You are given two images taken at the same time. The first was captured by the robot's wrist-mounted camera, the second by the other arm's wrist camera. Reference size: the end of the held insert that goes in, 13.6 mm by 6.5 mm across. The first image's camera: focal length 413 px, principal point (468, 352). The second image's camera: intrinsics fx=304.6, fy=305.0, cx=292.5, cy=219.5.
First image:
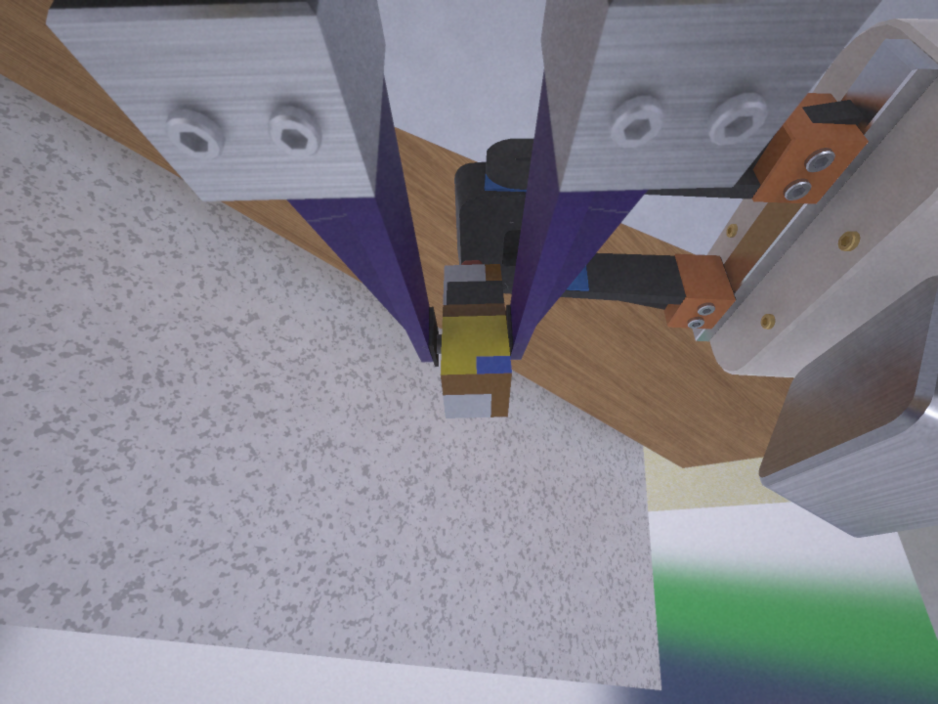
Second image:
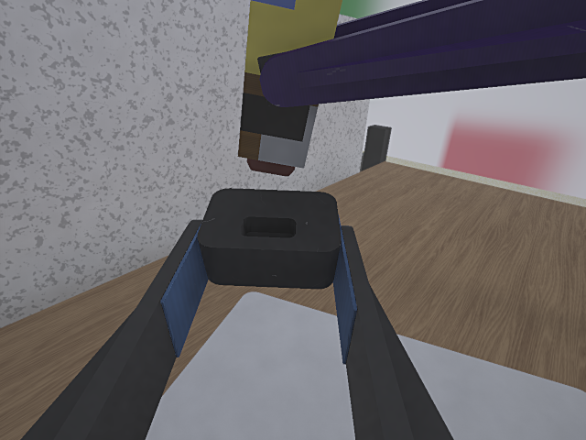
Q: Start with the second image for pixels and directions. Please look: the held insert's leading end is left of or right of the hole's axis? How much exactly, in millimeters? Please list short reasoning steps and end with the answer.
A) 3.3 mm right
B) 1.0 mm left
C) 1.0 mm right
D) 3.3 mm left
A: Tip at (270, 169), hole at (268, 227)
Gap along the axis ≈ 9.3 mm
Pushed straight in, it lands at (271, 194)
Its miss has a component of 3.5 px right
Scale that way ≈ 3.42 px/mm
Offset = 3.5 / 3.42 = 1.0 mm
=> C
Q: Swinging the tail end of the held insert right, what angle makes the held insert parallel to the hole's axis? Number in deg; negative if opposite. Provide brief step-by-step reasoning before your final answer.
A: Tip at (270, 169)
30 mm back along its center line: (288, 55)
If it were straight, that would be at (267, 55)
The difference has a component of 21.1 px right
At about 4.38 px/mm, that's 21.1 / 4.38 = 4.8 mm
Its tail end leans asin(4.8 / 30) = 9° that way, so its tip points left
=> -9
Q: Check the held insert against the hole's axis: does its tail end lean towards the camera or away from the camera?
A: away
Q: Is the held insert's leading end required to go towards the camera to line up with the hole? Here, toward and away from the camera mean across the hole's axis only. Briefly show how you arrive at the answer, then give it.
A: The second image: tip at (270, 169), hole at (268, 227)
The first image: tip at (472, 276), hole at (515, 248)
Let g be the gap along the axis, d the offset away from the second image's camera, and s the offset to the right in the second image
s ≈ 1.0 mm
In the second image it looks 16.8 mm out along the axis: 0.73 g + 0.69 d - 0.01 s = 16.8
In the first image it looks -14.3 mm across the axis (right is positive): -0.99 d + 0.15 s = -14.3
Solving: g = 9.2 mm, d = 14.6 mm
=> yes
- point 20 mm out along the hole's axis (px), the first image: (527, 298)
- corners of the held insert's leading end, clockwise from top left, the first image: (462, 260), (481, 260), (481, 290), (463, 291)
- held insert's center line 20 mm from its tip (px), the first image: (473, 323)
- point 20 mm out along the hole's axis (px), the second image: (266, 164)
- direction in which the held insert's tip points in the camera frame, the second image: [-0.18, 0.78, 0.59]
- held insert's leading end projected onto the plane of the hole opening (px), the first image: (469, 254)
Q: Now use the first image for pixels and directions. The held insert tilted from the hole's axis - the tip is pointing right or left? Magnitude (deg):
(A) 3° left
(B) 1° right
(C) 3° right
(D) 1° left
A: C
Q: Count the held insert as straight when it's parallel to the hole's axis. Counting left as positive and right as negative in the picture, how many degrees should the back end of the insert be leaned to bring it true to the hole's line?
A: -3°
